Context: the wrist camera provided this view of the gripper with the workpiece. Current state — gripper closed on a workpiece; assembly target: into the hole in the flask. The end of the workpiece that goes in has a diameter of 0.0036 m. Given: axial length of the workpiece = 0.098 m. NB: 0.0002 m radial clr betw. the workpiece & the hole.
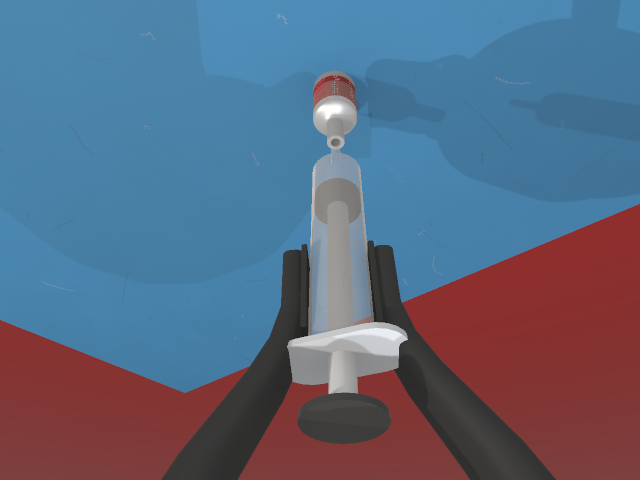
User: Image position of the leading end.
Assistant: (335, 149)

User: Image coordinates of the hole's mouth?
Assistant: (335, 142)

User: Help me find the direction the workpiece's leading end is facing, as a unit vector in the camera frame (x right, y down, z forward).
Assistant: [0.01, -0.69, 0.73]

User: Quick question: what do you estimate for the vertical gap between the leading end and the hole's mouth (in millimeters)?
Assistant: 24 mm

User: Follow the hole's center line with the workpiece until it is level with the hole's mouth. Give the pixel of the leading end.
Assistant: (334, 109)

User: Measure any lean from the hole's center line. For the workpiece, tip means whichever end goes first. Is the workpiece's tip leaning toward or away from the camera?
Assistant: It's leaning away from the camera.

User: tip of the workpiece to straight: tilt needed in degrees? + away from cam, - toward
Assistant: -6°

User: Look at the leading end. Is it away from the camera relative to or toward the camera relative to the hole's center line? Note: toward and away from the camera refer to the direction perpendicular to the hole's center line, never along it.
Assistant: Toward

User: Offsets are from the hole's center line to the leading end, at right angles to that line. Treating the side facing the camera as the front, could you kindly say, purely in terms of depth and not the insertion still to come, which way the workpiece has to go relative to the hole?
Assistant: Toward the back
